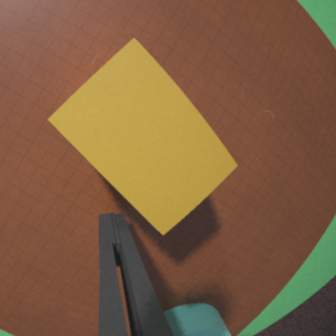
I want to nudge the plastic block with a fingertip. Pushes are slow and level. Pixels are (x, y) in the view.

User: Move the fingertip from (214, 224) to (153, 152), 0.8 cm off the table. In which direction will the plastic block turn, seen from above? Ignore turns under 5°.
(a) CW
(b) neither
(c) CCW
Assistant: b
